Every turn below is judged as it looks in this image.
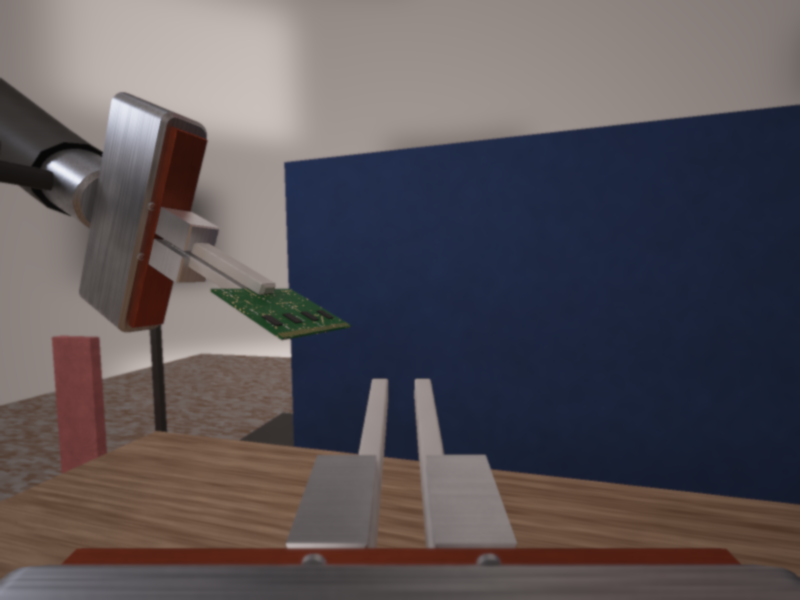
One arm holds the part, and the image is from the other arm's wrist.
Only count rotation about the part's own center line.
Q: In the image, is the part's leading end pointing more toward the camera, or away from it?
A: Toward
